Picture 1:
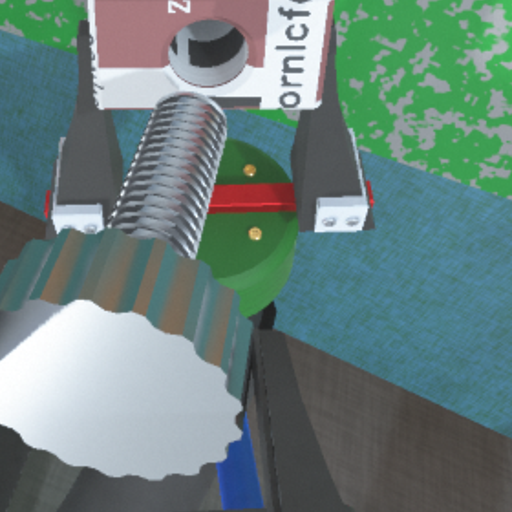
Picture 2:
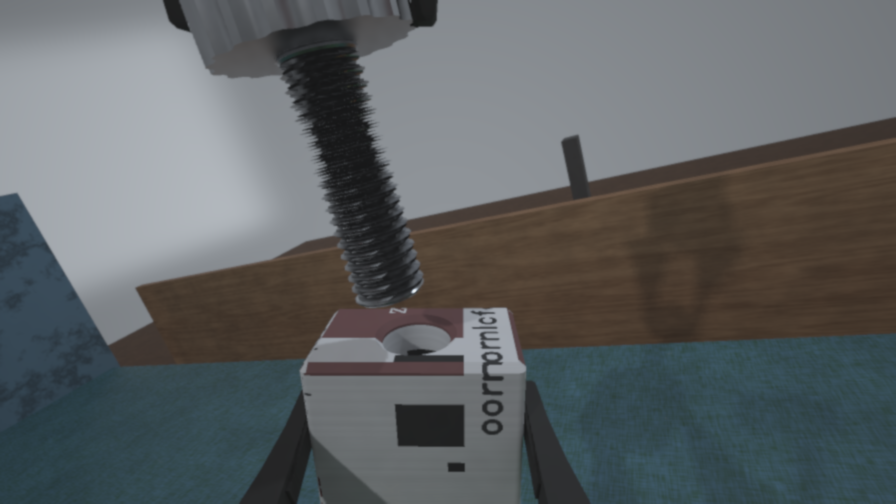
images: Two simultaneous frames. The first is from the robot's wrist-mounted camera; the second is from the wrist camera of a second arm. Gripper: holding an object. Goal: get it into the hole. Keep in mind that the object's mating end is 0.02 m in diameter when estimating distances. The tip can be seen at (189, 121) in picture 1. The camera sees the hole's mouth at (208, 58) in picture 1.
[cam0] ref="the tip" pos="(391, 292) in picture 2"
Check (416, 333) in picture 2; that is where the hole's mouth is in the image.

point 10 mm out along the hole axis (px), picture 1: (210, 79)
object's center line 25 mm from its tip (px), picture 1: (168, 187)
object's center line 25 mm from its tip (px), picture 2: (364, 206)
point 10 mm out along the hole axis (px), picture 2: (414, 303)
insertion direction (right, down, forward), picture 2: [0.02, 0.95, 0.32]
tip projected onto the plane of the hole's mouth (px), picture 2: (395, 346)
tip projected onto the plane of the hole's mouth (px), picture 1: (187, 83)

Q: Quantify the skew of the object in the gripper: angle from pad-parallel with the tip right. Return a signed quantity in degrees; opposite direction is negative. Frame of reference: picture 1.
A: +12

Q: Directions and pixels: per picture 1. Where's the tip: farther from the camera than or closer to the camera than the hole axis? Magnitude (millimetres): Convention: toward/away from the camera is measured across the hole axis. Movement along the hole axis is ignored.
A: 7 mm farther

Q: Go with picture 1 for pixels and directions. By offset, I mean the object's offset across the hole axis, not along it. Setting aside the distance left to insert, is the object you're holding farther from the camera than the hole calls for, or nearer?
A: Farther

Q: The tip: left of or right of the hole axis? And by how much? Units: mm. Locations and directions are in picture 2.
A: 7 mm left

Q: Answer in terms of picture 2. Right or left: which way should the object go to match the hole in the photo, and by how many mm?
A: Right, 7 mm
